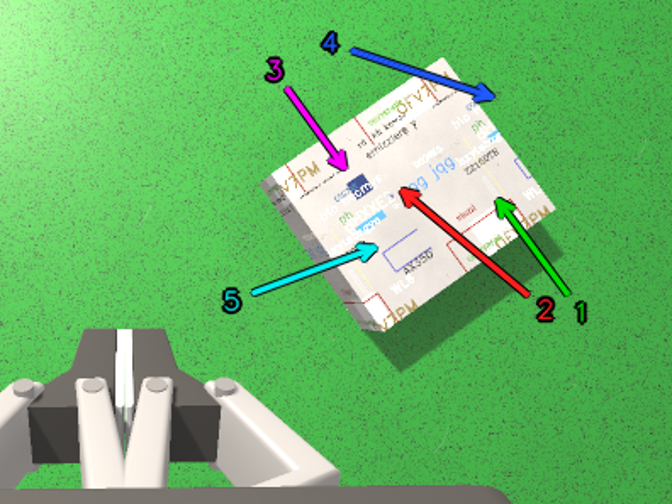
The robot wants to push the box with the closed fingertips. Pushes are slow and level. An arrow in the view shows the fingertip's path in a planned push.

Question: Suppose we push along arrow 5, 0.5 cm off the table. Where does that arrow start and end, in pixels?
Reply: From (253, 292) to (373, 248)

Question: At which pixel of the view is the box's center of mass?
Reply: (401, 196)

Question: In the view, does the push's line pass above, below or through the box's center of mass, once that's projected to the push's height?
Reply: Below it

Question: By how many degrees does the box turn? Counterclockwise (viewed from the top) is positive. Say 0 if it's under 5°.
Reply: 22
